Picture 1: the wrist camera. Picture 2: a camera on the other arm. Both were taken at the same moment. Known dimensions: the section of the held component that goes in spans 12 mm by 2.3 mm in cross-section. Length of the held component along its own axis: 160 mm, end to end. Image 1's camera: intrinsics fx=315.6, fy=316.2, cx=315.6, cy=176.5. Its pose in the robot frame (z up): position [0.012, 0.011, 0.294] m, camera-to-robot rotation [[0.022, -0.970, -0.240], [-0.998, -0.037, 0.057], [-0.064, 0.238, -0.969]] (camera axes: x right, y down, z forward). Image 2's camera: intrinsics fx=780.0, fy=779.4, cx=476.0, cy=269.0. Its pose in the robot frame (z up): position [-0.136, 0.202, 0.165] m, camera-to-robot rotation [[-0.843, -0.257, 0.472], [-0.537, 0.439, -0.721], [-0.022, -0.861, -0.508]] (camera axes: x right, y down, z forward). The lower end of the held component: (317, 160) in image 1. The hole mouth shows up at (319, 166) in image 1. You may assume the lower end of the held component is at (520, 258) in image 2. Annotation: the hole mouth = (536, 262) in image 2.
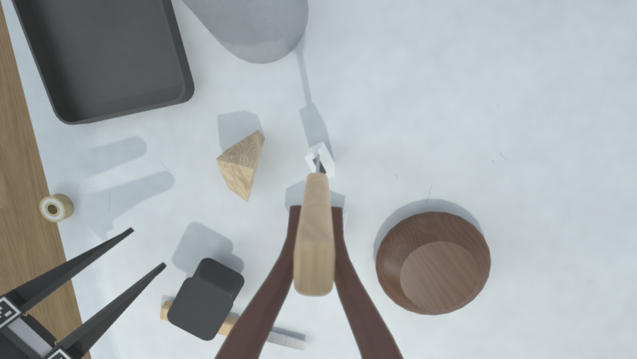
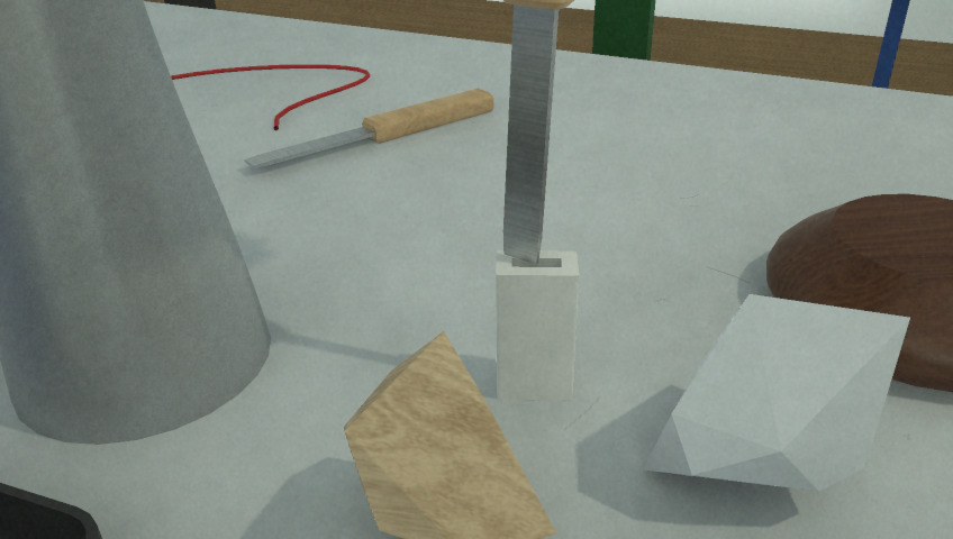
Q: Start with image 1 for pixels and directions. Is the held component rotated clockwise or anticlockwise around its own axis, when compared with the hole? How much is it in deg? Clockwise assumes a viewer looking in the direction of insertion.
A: Clockwise, 30°
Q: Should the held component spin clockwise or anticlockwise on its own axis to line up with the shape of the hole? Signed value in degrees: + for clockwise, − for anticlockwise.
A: -30
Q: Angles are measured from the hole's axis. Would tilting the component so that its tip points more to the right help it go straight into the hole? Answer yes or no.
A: yes
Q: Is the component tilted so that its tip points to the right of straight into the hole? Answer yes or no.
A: no
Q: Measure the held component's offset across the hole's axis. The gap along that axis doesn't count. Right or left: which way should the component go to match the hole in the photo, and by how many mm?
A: Right, 1 mm
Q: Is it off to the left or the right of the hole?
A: left
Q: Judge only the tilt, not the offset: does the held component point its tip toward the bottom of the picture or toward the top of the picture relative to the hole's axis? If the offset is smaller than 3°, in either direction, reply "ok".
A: ok
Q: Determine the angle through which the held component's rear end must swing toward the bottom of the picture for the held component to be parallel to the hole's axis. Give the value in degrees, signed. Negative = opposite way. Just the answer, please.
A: -1
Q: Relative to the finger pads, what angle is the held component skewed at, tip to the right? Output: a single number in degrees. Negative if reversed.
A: 0
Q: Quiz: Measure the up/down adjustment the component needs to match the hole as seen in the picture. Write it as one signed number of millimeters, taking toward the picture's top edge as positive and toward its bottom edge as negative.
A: -5 mm
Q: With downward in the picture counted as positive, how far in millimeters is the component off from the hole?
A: -5 mm
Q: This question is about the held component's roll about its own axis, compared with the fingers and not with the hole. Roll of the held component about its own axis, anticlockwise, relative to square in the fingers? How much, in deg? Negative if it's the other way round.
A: 0
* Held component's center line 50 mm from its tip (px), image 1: (317, 177)
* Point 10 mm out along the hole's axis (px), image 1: (318, 169)
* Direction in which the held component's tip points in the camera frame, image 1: [0.01, -0.26, 0.96]
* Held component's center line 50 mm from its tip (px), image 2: (530, 95)
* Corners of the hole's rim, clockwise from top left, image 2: (512, 258), (561, 258), (562, 267), (511, 266)
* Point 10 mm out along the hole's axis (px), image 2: (537, 233)
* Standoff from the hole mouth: 1 mm
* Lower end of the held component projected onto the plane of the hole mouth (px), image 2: (520, 260)
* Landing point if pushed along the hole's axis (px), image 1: (318, 160)
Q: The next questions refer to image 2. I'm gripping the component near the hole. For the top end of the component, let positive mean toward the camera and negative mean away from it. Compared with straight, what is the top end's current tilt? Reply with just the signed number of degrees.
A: -2
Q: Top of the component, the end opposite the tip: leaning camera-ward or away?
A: Away
